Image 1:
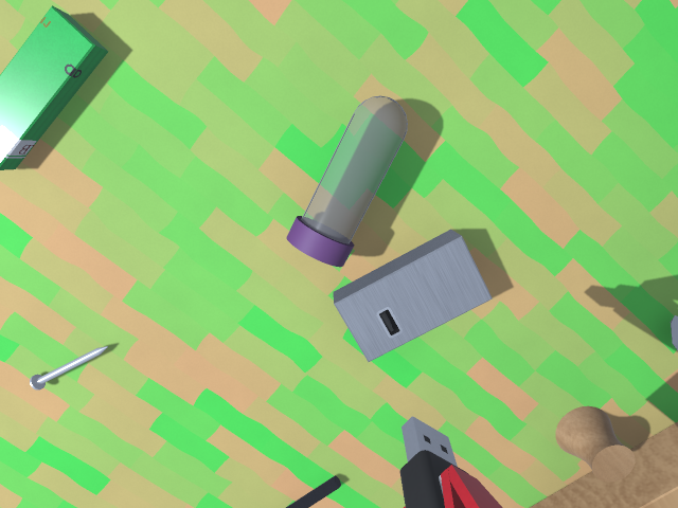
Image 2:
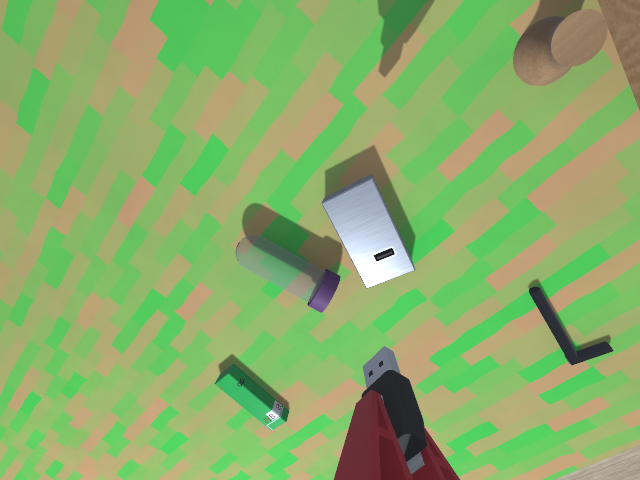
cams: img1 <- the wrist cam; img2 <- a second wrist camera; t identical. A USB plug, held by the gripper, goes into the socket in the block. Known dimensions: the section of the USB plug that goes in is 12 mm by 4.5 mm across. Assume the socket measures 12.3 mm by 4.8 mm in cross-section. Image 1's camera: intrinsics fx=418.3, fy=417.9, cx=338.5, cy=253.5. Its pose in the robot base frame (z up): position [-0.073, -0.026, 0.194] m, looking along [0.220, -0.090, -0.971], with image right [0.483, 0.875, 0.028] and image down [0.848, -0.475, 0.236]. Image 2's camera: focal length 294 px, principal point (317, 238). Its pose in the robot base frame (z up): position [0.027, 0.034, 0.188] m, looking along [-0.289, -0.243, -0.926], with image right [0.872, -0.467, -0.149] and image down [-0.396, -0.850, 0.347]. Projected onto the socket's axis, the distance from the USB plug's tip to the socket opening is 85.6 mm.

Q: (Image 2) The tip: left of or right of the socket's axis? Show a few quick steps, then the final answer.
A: Tip at (377, 358), socket at (384, 254)
Gap along the axis ≈ 85.6 mm
Pushed straight in, it lands at (372, 259)
Its miss has a component of 12.2 px left
Scale that way ≈ 1.64 px/mm
Offset = 12.2 / 1.64 = 7.4 mm
So: Left
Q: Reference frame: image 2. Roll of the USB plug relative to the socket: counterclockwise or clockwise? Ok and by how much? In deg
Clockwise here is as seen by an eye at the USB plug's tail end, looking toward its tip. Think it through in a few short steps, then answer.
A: Across its tip, its midline runs from (366, 369) to (388, 348)
Matched to the socket, that would run from (362, 365) to (393, 352)
So it's rolled about 26° counterclockwise
So: Counterclockwise, 26°
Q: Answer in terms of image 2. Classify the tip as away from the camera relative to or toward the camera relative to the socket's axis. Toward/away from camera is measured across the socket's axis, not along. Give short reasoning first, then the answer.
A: Image 2: tip at (377, 358), socket at (384, 254)
Image 1: tip at (424, 431), socket at (389, 322)
Let g be the gap along the axis, d the offset away from image 2's camera, and s the offset to the right in image 2
s ≈ -7.4 mm
In image 2 it looks 36.3 mm out along the axis: 0.4 g + 0.91 d + 0.05 s = 36.3
In image 1 it looks 28.3 mm out along the axis: 0.41 g - 0.17 d + 0.9 s = 28.3
Solving: g = 86.3 mm, d = 2.4 mm
So: Away
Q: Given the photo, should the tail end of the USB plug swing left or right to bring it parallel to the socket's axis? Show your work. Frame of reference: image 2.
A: Tip at (377, 358)
20 mm back along its center line: (390, 410)
If it were straight, that would be at (380, 408)
The difference has a component of 9.9 px right
At about 3.49 px/mm, that's 9.9 / 3.49 = 2.8 mm
Its tail end leans asin(2.8 / 20) = 8° that way, so its tip points left
So: Left
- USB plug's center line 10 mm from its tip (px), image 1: (433, 465)
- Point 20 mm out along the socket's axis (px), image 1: (396, 341)
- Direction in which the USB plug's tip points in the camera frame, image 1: [0.00, -0.38, 0.93]
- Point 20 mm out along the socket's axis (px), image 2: (386, 269)
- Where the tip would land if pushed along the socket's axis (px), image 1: (381, 308)
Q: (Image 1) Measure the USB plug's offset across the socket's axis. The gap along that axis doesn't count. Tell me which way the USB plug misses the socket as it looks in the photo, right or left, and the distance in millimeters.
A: Left, 1.2 millimeters
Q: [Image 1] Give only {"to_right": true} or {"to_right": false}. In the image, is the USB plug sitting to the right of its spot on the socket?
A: {"to_right": false}
